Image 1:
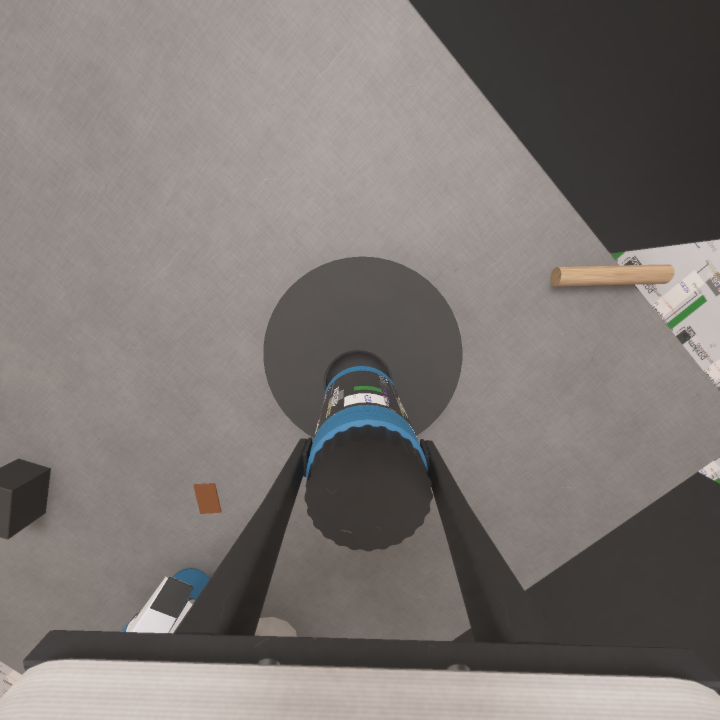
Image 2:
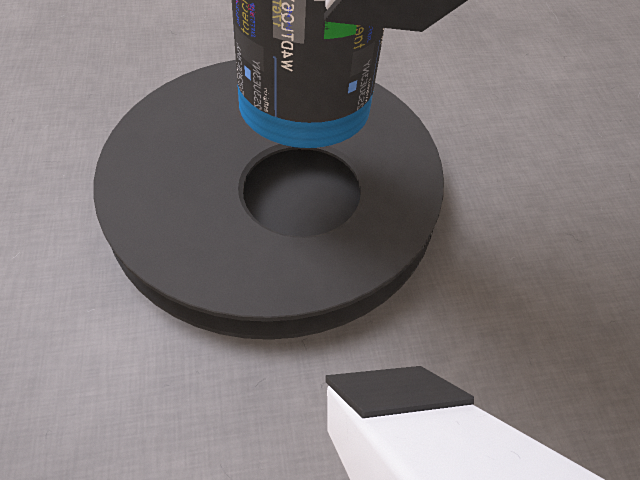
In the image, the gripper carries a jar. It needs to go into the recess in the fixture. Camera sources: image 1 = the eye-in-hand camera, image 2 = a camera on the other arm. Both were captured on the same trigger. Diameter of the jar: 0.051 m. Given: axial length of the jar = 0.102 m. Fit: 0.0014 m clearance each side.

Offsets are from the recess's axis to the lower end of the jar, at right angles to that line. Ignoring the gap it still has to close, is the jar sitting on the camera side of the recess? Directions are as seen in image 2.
No
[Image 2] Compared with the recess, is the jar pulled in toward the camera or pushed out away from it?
Pushed out
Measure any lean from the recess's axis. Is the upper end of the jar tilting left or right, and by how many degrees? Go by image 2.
Right, 1.6 degrees
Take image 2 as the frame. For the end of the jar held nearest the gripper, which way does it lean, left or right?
right
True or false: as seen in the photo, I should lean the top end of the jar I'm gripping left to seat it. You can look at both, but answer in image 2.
True
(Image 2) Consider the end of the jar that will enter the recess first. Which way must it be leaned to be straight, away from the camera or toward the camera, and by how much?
Away from the camera, 2.4°
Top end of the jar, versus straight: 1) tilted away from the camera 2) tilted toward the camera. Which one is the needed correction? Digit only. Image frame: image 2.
2
